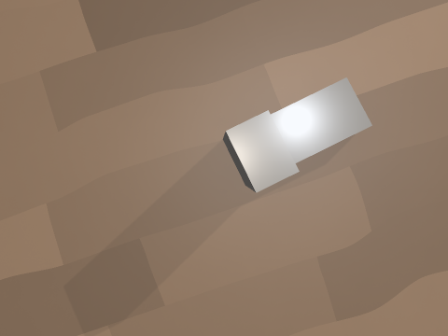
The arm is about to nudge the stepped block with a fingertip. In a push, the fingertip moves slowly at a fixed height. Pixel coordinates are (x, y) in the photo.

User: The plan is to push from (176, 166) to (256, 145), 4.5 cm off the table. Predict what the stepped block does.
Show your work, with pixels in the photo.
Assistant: In the photo, it goes mostly right.
The center of mass is at (280, 140). Projected to the push's height, it's at (290, 136).
The push's line passes through the center of mass.
Pushing right, through the center of mass, slides it with almost no turn.
Answer: It slides along with almost no turn.
